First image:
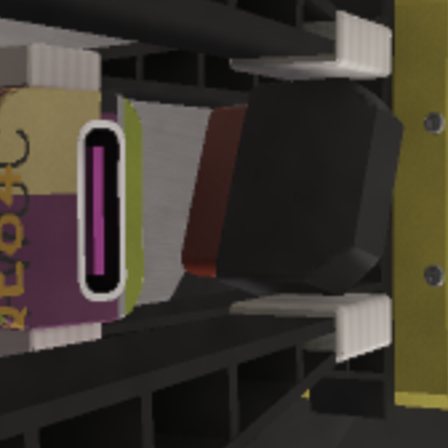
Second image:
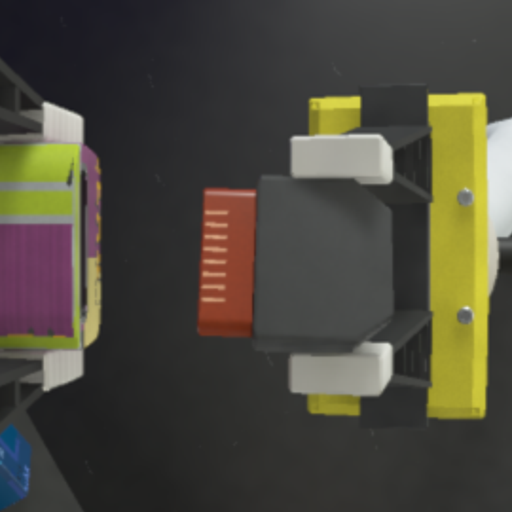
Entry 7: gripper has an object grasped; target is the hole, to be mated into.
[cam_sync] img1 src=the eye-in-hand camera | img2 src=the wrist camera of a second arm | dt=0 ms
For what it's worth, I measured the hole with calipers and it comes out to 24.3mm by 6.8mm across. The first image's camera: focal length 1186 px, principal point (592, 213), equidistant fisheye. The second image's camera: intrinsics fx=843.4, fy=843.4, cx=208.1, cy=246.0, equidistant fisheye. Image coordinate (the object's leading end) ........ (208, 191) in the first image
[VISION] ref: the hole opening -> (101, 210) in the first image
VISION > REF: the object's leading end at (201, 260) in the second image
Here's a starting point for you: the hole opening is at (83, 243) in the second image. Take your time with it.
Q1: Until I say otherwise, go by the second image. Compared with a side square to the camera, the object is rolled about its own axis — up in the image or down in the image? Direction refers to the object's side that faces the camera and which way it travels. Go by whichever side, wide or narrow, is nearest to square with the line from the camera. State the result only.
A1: Up

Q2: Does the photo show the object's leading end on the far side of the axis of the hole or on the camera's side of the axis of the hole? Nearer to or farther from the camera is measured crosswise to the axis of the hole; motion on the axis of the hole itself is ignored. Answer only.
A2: Camera's side

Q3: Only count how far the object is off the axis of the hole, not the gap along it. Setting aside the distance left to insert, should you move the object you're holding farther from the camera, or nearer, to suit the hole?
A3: Farther

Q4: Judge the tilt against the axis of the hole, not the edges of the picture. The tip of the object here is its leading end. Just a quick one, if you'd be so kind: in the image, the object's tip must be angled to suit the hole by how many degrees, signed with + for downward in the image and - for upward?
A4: +1.9°

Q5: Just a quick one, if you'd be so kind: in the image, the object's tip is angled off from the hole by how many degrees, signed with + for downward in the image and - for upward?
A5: -1.9°

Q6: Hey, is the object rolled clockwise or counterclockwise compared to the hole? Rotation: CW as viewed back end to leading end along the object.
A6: Clockwise

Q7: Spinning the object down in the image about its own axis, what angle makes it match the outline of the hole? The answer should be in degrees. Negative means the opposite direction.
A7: 17.8

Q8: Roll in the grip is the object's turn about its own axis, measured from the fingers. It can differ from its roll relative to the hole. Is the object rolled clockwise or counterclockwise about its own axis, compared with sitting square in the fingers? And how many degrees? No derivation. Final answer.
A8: 17.9 degrees clockwise

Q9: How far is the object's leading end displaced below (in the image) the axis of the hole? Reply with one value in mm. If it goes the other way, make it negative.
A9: 3

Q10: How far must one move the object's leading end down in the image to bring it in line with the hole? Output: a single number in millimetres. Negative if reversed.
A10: -3

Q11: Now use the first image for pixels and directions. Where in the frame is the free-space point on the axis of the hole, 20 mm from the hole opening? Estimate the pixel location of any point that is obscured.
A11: (190, 212)

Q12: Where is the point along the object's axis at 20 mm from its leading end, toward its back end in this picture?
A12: (317, 186)

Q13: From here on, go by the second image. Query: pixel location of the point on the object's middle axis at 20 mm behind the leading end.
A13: (326, 265)

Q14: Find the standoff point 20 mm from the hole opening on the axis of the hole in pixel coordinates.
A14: (204, 243)

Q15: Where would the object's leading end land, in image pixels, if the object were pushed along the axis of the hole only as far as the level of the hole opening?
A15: (79, 260)

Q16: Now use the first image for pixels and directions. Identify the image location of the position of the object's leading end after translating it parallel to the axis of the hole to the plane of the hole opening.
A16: (121, 191)

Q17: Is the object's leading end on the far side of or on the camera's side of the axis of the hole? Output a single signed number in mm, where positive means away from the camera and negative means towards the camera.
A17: 4

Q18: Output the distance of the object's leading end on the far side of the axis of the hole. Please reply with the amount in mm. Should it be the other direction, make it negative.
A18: 4
